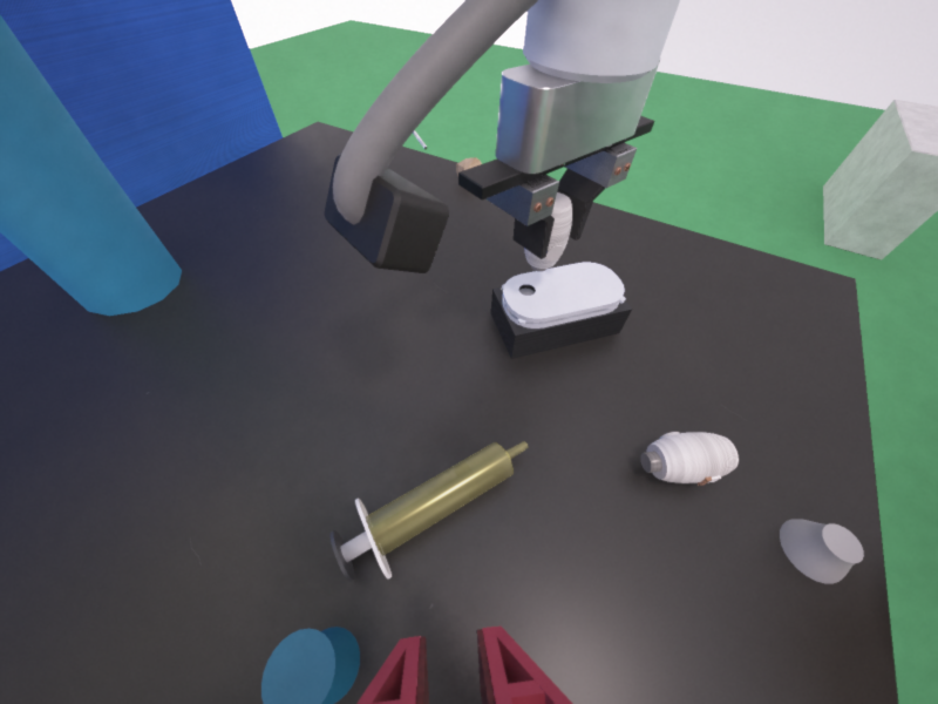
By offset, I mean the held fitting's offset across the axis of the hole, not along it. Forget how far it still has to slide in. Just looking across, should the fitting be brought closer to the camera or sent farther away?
closer
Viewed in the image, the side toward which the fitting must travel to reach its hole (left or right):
Left
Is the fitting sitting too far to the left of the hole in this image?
No
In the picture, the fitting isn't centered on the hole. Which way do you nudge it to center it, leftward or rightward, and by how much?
Leftward, 4.8 mm
